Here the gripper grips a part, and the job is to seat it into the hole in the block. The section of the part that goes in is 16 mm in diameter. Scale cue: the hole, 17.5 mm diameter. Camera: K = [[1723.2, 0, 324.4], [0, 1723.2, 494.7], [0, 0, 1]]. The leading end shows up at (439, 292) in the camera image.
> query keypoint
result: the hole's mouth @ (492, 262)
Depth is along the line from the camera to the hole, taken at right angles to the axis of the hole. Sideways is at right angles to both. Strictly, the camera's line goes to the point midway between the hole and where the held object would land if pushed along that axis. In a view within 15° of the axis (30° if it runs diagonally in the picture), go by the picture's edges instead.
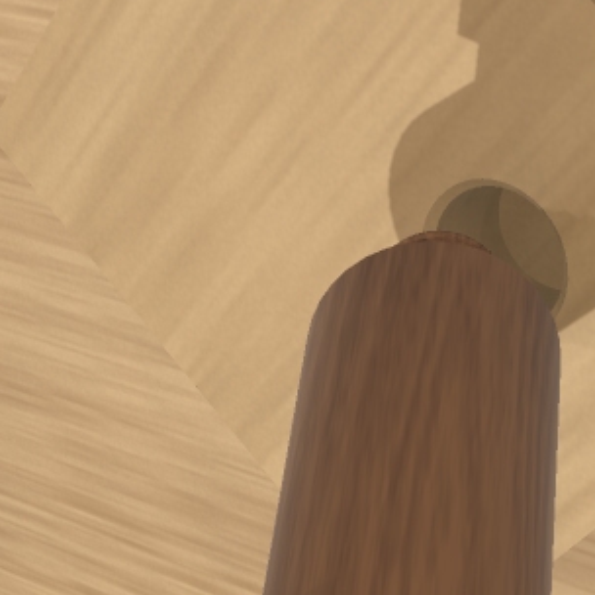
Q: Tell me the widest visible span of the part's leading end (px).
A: 129
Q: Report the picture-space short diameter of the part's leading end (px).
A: 116
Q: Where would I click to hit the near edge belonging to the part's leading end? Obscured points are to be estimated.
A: (488, 253)
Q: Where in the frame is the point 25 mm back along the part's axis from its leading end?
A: (428, 400)
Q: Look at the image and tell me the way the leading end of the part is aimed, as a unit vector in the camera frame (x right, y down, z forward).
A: [0.10, -0.54, 0.84]
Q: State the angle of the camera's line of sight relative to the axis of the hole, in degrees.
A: 36
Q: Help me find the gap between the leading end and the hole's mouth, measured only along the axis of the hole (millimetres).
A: 8.9
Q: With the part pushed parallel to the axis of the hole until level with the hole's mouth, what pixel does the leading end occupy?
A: (481, 267)
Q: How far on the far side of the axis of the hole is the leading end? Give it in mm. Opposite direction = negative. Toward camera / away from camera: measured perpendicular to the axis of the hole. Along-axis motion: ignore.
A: 1.8
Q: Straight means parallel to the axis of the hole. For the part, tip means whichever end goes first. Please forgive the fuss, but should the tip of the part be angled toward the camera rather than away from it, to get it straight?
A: Yes
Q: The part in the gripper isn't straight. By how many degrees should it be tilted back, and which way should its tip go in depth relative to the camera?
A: 23°, tip toward the camera
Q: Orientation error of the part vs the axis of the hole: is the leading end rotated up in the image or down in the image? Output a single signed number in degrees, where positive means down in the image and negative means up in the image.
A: -21
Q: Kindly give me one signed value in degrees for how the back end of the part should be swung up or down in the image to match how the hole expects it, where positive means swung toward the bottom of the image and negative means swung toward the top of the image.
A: -21°
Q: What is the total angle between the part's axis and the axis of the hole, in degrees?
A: 30
